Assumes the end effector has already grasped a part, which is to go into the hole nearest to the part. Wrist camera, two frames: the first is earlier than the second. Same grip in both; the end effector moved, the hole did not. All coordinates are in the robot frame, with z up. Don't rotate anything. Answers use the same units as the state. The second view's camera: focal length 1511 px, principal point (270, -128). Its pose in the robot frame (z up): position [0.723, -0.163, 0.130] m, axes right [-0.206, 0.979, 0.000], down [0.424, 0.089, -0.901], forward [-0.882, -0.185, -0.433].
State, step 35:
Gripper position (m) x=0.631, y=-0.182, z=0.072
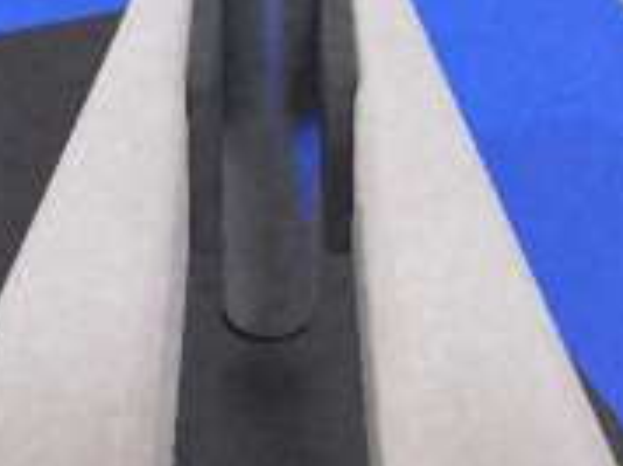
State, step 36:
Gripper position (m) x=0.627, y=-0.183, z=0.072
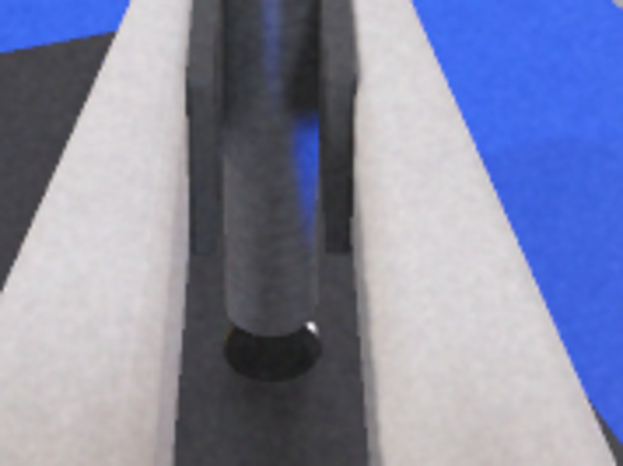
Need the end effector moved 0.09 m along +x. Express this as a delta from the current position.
x=0.090, y=0.000, z=0.000
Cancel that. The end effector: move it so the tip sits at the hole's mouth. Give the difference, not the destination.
x=0.000, y=0.000, z=-0.004
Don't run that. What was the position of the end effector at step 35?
x=0.631, y=-0.182, z=0.072
